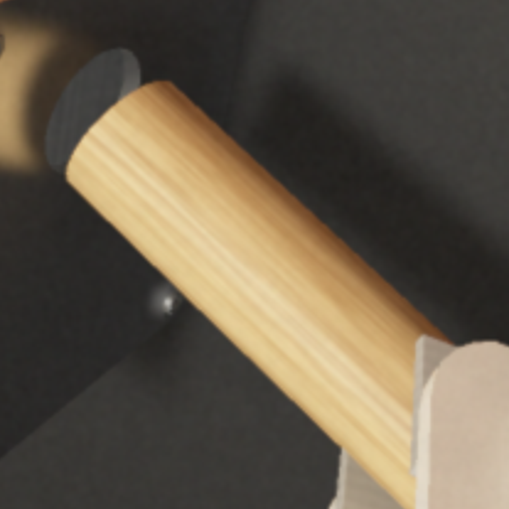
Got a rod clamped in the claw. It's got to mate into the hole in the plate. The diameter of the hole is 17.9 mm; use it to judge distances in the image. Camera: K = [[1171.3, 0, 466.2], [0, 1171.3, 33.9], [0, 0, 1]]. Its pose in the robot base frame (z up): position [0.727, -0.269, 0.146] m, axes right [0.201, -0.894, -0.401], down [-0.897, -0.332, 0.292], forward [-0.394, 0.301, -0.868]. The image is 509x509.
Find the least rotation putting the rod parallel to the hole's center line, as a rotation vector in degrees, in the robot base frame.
[4, 0, 16]
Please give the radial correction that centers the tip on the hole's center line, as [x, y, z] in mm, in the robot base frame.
[1.0, -0.1, -0.2]
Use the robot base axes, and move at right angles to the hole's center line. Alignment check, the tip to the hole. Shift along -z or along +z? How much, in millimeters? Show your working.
Move down in the image ≈ -0.9 mm, along [-0.79, 0.06, 0.61]
Move farther from the camera ≈ -0.4 mm, along [-0.61, 0.04, -0.79]
z: -0.9 × 0.61 + -0.4 × -0.79 = -0.2 mm
Answer: 0.2 mm -z
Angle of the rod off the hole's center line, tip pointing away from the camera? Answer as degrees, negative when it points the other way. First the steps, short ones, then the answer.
If it were straight, the rod would be seen about 62° from end-on
It's seen about 69° from end-on
Its tail end leans 69 - 62 = 7° farther from the camera, so its tip points closer to the camera
Answer: -7
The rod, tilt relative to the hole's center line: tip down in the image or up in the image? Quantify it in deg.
15° up
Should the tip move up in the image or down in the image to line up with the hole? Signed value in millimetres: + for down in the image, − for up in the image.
-0.9
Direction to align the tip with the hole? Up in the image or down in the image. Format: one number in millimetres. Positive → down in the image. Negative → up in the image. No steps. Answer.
-0.9
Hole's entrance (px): (94,111)
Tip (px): (122,133)
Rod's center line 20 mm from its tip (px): (231,236)
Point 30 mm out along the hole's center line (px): (287,211)
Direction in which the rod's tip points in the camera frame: [-0.75, -0.63, 0.21]
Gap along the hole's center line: 4.8 mm
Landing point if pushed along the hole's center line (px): (92,118)
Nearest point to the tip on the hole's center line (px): (124,126)
